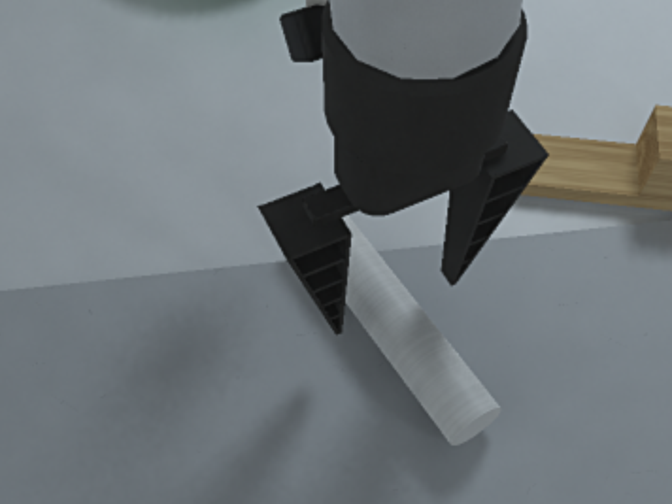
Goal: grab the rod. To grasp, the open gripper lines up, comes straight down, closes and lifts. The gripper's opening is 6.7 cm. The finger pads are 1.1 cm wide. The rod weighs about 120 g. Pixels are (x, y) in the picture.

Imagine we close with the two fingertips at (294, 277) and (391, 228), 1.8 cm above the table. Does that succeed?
Yes.
